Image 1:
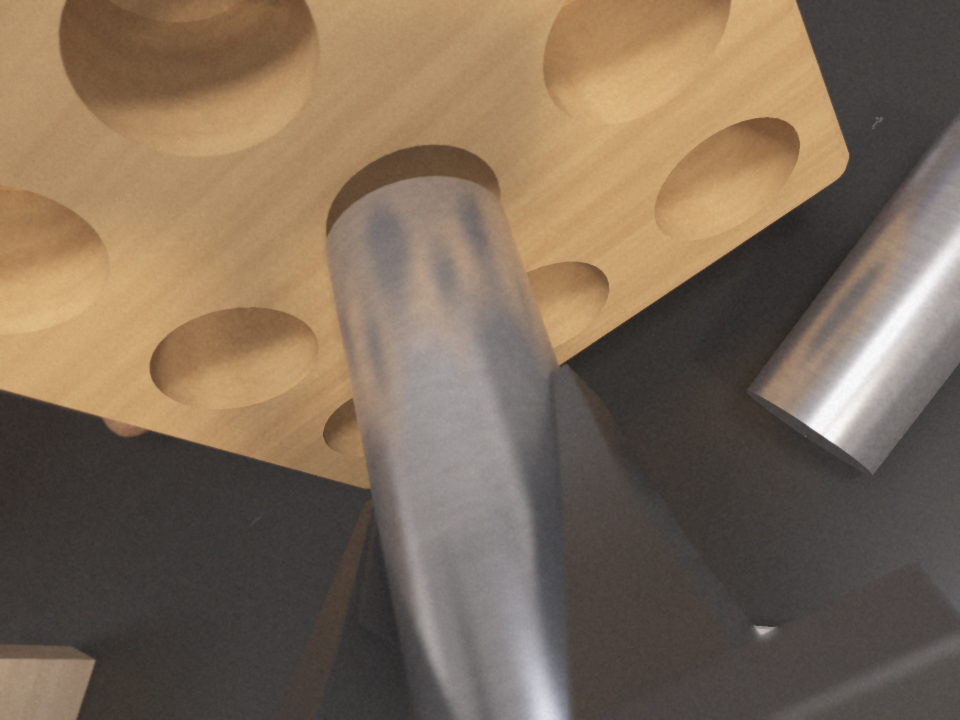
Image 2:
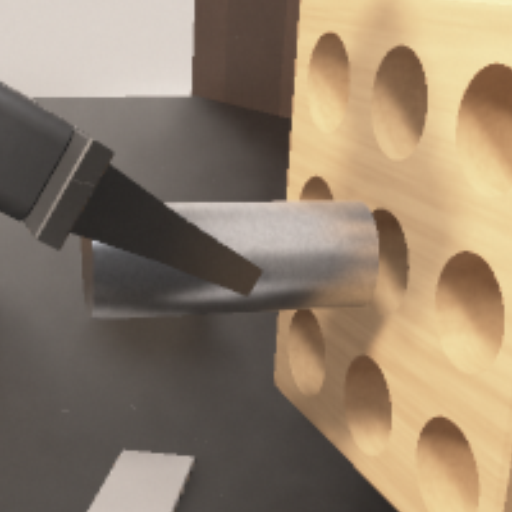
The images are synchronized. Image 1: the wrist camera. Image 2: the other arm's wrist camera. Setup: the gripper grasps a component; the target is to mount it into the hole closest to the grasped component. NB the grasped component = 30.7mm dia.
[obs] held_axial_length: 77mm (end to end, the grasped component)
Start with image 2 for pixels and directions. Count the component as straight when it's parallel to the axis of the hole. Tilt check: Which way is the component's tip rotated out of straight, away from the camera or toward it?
The tip is rotated 6.1° toward the camera.
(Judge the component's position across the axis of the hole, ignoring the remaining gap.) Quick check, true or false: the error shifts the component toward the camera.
True
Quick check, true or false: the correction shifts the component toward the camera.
False
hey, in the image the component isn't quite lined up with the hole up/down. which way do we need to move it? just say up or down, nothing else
down
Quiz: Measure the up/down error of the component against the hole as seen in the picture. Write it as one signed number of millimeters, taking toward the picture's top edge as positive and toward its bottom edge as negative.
+3 mm
